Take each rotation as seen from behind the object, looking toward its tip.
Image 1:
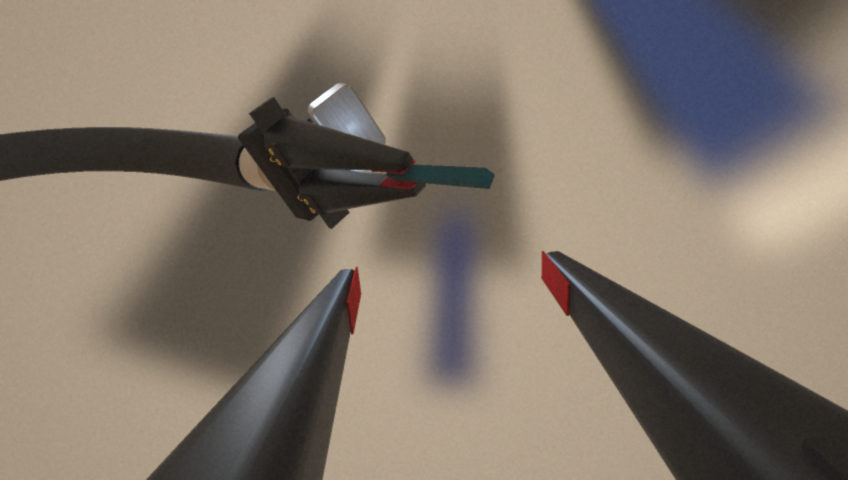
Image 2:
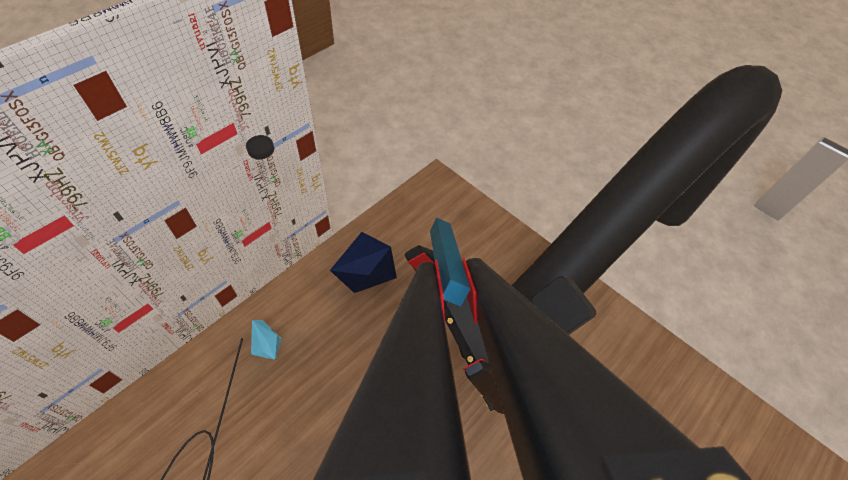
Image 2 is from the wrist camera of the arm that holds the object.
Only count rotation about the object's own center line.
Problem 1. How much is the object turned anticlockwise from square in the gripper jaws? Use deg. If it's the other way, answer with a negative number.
-29

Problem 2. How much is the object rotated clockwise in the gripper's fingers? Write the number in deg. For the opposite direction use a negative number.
29
